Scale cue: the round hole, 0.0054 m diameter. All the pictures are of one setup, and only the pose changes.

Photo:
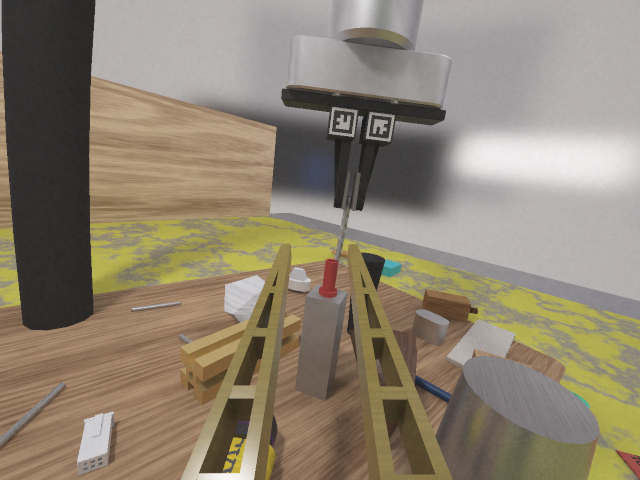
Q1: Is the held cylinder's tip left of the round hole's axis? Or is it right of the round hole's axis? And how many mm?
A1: 3.2 mm right
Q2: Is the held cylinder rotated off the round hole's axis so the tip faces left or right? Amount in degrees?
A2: 3.3° left
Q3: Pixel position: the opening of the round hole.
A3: (332, 260)
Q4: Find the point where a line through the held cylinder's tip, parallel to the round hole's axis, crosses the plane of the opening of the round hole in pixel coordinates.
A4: (336, 260)

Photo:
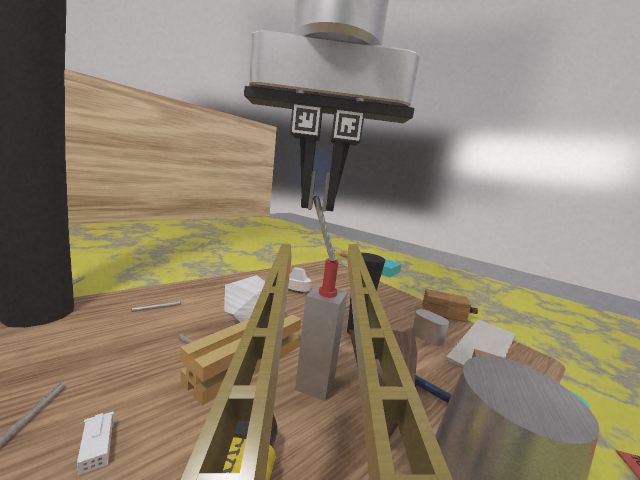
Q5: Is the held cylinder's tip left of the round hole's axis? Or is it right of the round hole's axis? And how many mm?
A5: 0.6 mm right
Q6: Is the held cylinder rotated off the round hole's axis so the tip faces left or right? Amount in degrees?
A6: 21.6° right
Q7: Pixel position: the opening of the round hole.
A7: (332, 260)
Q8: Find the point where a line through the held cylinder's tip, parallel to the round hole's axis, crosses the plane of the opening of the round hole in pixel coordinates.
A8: (332, 261)

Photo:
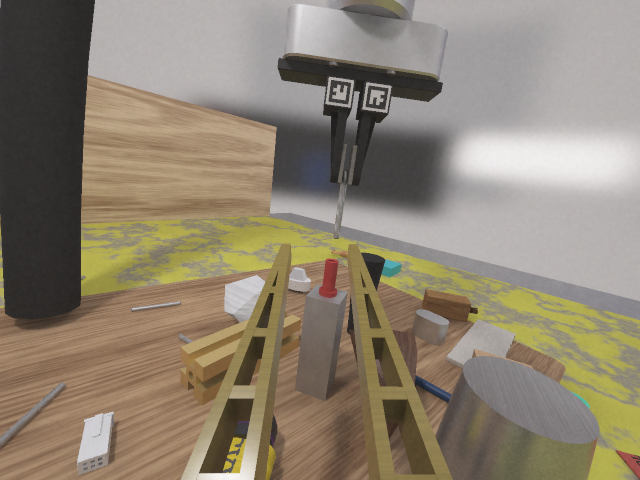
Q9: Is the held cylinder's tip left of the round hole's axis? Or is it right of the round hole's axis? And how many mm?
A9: 0.5 mm right
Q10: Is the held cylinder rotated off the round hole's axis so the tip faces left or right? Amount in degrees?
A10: 0.4° left
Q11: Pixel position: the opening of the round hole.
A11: (332, 260)
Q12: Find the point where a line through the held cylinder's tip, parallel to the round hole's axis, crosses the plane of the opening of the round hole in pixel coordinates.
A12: (332, 260)

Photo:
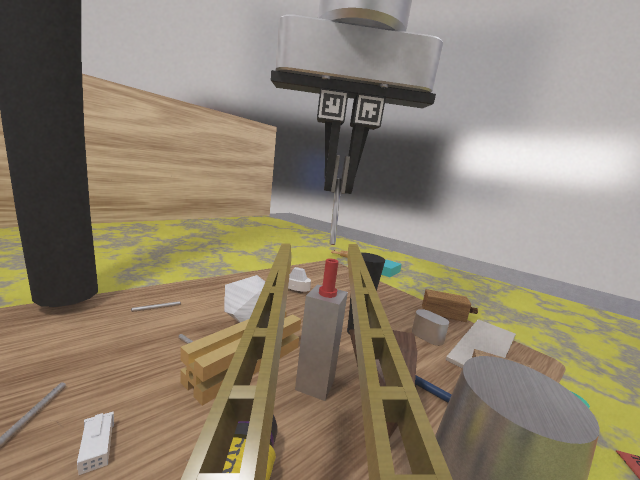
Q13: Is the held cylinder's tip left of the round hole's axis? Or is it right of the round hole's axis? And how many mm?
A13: 1.4 mm left
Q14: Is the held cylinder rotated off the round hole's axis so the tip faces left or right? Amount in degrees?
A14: 2.1° right
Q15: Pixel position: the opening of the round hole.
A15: (332, 260)
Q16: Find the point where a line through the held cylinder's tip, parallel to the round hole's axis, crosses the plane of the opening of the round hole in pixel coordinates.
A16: (330, 260)

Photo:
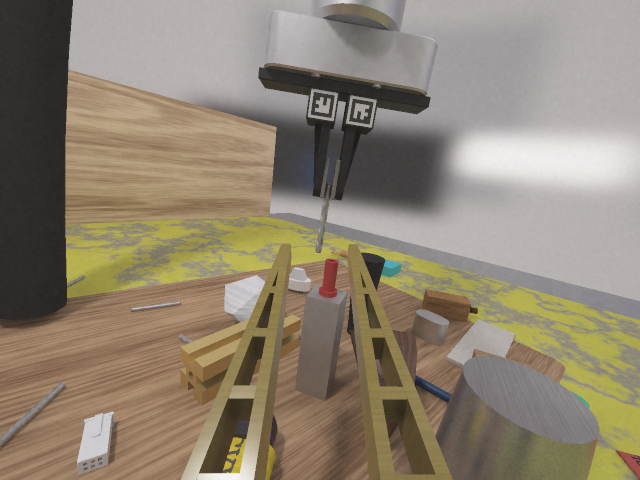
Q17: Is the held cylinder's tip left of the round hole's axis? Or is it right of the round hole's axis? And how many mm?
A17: 10.4 mm left
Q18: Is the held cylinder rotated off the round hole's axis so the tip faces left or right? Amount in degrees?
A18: 2.0° left
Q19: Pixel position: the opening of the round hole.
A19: (332, 260)
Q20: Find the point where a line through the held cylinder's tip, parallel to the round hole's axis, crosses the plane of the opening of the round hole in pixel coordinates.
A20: (317, 261)

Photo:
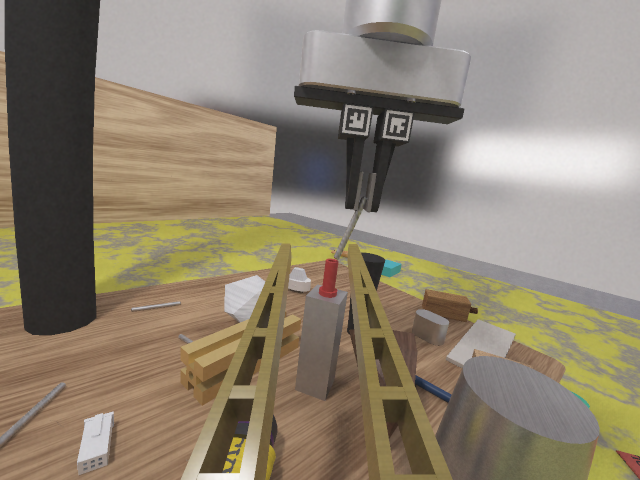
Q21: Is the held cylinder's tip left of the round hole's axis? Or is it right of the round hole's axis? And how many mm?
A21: 2.5 mm right
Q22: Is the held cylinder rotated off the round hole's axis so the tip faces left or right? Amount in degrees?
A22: 16.6° left
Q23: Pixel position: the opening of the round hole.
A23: (332, 260)
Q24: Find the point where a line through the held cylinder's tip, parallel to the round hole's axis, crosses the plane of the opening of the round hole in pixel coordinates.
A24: (335, 261)

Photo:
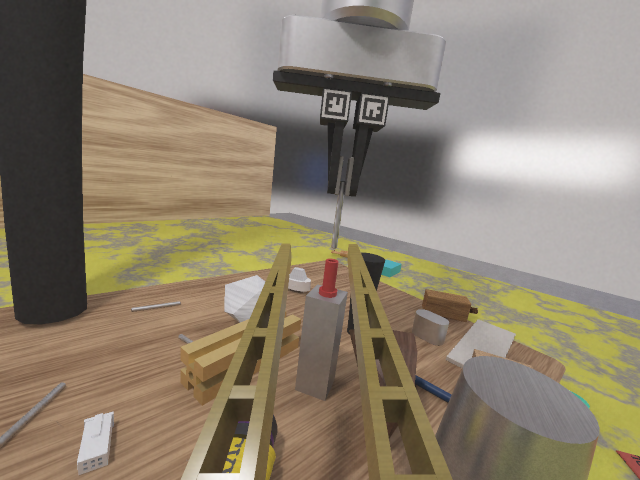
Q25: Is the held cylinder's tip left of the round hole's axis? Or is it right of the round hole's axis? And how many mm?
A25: 0.0 mm
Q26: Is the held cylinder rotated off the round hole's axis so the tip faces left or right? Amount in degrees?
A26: 0.0°
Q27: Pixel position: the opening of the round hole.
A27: (332, 260)
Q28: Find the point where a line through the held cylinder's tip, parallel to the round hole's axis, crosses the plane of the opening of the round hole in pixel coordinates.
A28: (332, 260)

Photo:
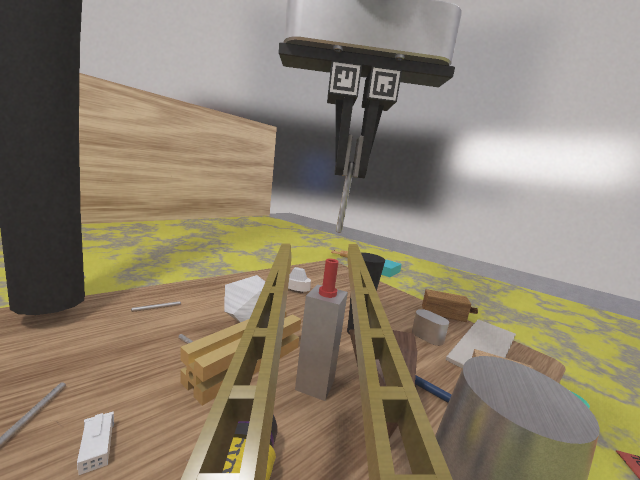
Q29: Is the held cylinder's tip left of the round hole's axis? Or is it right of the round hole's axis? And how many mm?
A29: 1.7 mm right
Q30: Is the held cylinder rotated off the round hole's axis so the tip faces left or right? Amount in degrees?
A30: 2.7° left
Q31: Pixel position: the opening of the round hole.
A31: (332, 260)
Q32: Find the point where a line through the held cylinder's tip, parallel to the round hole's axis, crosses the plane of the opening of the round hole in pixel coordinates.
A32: (334, 262)
